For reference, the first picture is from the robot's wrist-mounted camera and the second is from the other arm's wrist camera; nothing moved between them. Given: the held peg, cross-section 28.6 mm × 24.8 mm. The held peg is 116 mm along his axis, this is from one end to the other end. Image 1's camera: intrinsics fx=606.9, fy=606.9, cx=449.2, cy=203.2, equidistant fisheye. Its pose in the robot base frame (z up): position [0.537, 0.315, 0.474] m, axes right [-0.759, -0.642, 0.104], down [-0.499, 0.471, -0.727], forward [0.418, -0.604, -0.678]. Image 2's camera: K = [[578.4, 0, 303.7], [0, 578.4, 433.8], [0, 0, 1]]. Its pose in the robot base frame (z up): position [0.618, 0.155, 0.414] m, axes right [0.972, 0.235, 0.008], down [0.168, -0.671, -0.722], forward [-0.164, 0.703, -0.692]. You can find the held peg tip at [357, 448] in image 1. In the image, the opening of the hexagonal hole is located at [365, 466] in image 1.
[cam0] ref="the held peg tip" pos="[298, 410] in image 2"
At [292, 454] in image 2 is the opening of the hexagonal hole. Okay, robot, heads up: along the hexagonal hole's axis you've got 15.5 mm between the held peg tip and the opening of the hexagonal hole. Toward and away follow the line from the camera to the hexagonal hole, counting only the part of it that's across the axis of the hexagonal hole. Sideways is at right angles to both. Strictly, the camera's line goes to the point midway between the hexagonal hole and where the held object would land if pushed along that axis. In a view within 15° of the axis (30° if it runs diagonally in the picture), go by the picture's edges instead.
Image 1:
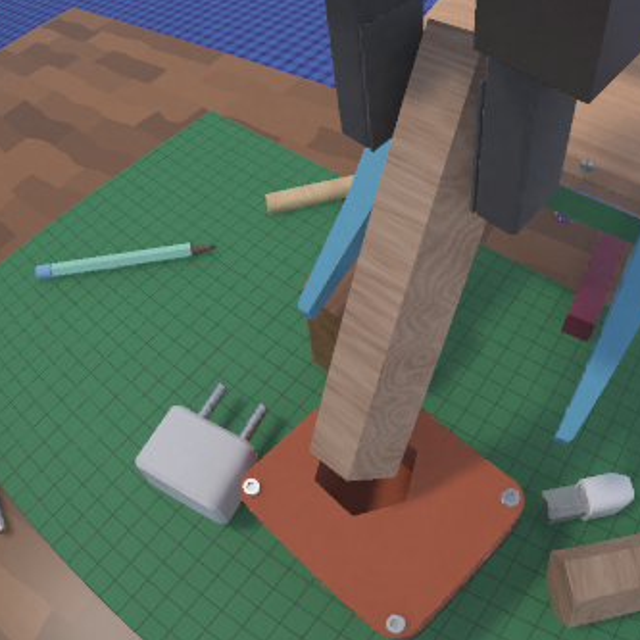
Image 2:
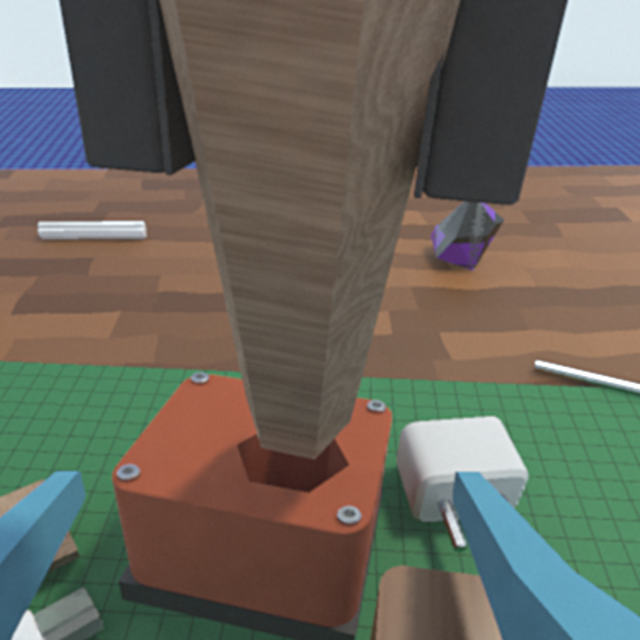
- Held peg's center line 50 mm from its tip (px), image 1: [402, 300]
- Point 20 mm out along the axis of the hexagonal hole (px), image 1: [358, 446]
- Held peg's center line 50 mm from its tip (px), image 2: [299, 313]
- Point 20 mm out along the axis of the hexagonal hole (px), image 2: [294, 395]
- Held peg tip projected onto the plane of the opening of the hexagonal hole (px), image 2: [296, 455]
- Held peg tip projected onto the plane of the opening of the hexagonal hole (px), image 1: [362, 463]

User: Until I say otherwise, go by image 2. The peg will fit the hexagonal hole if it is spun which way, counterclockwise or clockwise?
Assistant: clockwise

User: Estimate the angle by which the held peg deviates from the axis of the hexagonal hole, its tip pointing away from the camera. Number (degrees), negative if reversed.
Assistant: 35

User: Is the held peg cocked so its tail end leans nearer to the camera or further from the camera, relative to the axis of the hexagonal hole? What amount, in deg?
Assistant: Nearer, 35 deg

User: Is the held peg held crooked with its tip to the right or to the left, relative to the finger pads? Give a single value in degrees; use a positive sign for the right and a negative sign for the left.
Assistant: -5

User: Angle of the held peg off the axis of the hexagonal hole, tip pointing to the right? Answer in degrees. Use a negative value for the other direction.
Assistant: 1

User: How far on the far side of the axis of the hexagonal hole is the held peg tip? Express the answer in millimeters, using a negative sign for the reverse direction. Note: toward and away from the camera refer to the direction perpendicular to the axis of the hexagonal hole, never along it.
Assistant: 0

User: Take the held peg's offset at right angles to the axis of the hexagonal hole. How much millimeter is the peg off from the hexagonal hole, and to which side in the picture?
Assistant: 1 mm to the right

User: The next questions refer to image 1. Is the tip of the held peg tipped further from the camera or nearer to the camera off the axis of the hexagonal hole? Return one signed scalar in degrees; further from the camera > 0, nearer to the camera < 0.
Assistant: -23

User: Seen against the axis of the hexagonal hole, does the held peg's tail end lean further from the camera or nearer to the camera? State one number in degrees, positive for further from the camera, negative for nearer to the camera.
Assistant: 23
